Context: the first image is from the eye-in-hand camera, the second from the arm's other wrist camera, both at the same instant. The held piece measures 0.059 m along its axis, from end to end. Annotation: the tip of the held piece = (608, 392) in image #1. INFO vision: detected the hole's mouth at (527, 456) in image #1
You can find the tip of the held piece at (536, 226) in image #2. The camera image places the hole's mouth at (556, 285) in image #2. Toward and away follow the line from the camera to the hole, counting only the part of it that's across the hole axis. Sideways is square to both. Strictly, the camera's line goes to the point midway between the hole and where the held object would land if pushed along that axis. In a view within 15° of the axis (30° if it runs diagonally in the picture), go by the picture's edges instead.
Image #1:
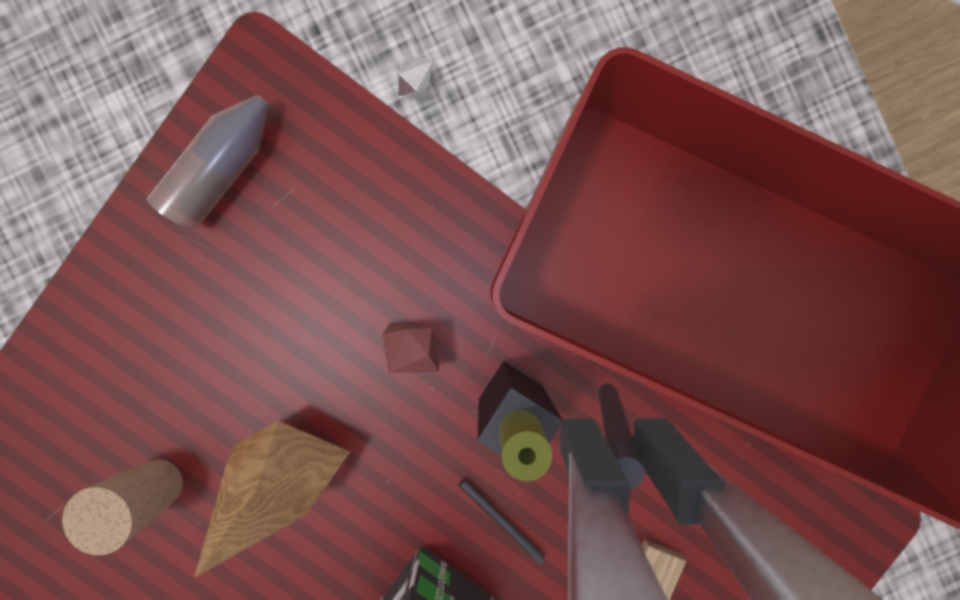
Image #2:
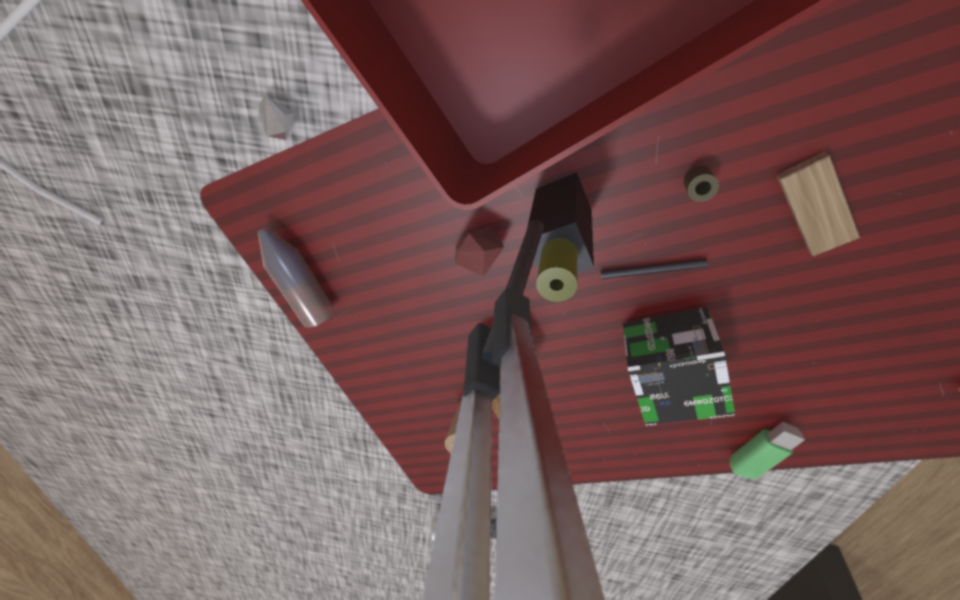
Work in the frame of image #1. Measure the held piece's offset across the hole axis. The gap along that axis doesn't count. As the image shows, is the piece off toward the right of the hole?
Yes
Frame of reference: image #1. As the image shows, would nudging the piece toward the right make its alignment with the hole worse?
Yes
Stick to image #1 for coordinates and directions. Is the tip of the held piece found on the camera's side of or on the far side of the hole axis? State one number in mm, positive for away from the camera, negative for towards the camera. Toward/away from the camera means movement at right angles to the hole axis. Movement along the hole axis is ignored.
-9.8
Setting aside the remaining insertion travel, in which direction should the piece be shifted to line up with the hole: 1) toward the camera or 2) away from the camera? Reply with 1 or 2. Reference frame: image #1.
2
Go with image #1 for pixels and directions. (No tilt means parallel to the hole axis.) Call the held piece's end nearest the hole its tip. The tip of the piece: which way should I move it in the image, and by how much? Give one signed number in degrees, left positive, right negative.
11°
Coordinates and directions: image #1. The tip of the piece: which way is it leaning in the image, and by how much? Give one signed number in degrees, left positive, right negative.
-11°
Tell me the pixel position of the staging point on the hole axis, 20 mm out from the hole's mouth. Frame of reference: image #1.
(533, 482)
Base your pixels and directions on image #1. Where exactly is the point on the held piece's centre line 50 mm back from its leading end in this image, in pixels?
(622, 454)
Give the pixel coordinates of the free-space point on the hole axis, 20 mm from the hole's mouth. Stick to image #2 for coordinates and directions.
(554, 313)
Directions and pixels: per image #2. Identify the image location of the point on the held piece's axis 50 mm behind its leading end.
(500, 333)
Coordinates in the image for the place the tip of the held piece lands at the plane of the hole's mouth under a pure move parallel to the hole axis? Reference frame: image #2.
(539, 210)
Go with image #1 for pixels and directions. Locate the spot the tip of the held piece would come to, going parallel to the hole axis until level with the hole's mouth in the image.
(596, 382)
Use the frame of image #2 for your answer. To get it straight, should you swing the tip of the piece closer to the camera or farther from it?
farther
